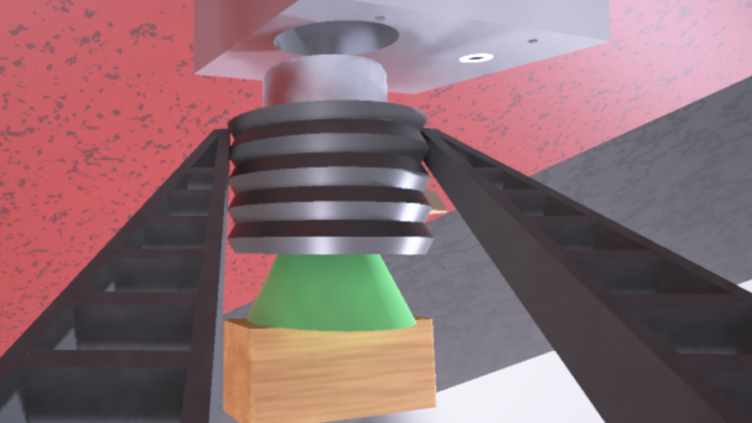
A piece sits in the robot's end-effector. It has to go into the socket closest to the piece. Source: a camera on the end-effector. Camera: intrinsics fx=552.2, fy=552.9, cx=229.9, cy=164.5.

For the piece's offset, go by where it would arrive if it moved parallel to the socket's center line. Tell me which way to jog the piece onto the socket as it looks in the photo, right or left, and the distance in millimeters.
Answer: Right, 3.1 millimeters
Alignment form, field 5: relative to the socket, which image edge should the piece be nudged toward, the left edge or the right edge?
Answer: Right edge
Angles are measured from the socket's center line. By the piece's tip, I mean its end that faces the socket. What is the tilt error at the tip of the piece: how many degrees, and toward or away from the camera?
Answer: 5° away from the camera
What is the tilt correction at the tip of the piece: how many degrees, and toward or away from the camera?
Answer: 5° toward the camera
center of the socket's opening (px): (335, 40)
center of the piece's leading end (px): (323, 74)
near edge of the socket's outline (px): (336, 20)
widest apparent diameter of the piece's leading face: 117 px
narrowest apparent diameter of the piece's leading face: 35 px
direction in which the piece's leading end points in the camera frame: [0.00, -0.99, 0.15]
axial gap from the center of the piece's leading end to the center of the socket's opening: 8.4 mm
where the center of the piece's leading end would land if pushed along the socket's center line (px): (322, 40)
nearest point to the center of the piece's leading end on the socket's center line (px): (335, 74)
